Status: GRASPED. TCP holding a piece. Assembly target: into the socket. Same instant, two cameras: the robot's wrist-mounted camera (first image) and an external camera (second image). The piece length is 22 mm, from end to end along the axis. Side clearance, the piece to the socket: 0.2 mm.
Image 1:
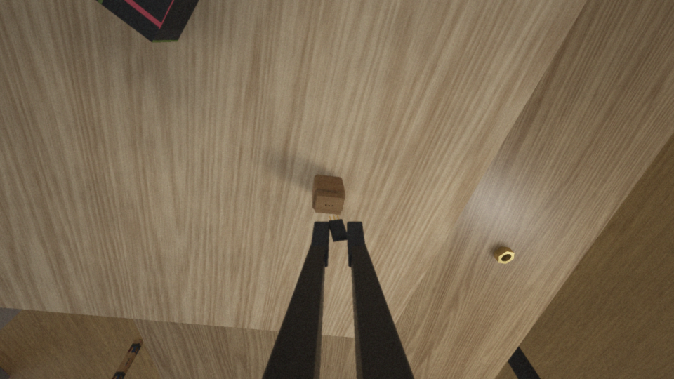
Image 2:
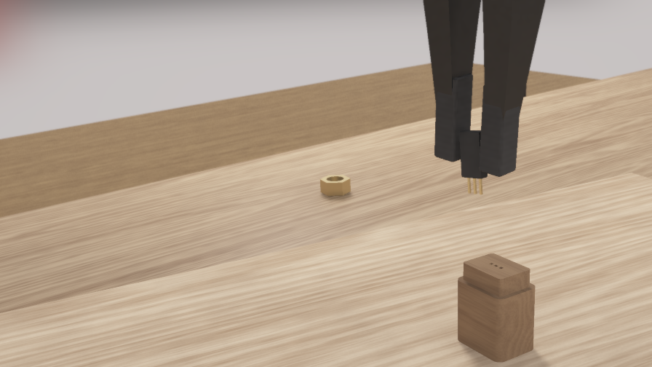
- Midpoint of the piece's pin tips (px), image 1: (333, 215)
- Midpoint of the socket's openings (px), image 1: (329, 205)
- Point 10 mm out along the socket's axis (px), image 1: (330, 212)
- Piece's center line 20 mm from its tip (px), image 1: (339, 236)
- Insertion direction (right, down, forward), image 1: [-0.08, -0.51, 0.85]
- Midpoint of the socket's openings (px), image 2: (496, 265)
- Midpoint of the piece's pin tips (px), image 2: (475, 193)
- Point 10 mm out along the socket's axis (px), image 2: (496, 240)
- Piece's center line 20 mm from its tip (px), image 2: (472, 137)
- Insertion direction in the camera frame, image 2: [0.05, 0.96, 0.29]
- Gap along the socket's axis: 30.3 mm
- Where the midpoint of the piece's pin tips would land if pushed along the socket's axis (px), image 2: (474, 273)
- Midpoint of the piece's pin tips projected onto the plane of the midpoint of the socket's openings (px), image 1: (330, 192)

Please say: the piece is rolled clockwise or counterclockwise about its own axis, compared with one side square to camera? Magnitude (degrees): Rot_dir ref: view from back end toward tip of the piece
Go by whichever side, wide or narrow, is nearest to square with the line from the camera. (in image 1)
Hard to tell from this view: somewhere between 42.0° clockwise and 6.0° clockwise. A closer look or another angle would help.

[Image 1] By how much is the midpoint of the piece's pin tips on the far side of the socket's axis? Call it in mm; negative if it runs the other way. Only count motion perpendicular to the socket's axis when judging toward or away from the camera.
-10.9

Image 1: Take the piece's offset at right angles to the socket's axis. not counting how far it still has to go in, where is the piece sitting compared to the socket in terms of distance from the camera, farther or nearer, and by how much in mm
nearer, 10.9 mm

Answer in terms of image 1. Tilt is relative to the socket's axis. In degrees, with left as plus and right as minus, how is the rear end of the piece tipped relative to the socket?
-6.6°

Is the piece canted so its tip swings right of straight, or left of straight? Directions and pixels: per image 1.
Left

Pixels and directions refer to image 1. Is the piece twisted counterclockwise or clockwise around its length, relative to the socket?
Counterclockwise

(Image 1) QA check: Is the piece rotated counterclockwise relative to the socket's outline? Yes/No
Yes

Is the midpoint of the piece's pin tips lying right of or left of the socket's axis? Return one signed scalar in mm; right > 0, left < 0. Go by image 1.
2.1

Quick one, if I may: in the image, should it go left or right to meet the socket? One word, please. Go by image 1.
left
